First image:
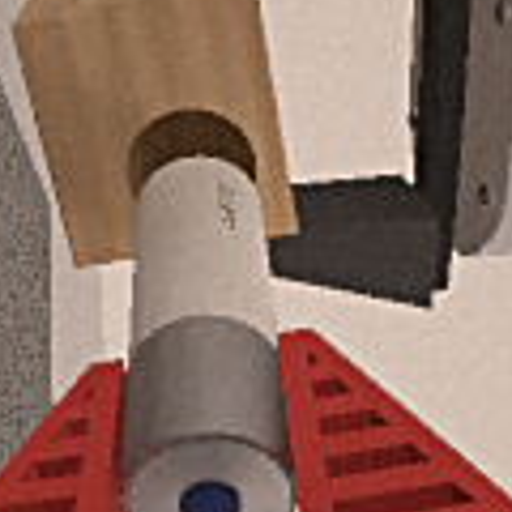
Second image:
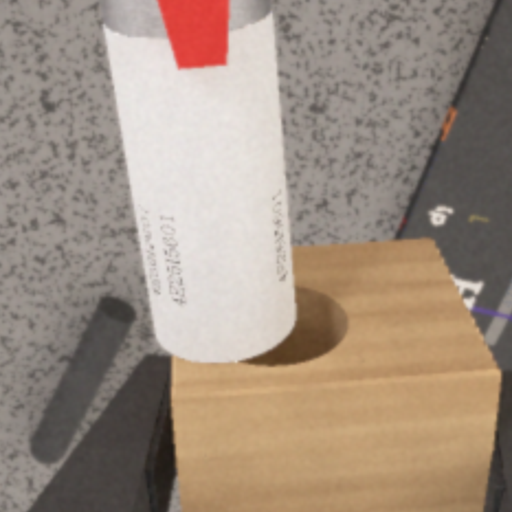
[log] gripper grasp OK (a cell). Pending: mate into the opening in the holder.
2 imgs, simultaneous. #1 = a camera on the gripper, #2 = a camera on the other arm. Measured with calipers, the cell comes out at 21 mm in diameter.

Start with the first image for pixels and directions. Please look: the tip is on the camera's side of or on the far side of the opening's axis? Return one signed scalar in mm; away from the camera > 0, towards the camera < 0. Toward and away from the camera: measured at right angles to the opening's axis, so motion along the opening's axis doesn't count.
7.3
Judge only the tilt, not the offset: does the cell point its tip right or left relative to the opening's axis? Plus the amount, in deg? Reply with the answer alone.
2° left
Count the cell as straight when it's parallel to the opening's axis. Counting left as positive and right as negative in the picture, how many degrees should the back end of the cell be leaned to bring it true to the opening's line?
2°
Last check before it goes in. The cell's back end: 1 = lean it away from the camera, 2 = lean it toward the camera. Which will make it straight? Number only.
2
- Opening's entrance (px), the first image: x=191, y=169
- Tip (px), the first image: x=198, y=211
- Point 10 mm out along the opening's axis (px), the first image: x=190, y=194
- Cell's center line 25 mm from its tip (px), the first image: x=202, y=291
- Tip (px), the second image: x=226, y=321
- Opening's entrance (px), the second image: x=275, y=322
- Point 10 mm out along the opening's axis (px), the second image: x=274, y=265
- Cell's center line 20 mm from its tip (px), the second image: x=211, y=203
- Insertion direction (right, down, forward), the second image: [-0.01, 0.90, 0.44]
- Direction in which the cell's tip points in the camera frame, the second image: [0.05, 0.89, 0.46]
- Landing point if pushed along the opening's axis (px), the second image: x=226, y=325
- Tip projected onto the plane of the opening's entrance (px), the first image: x=198, y=209
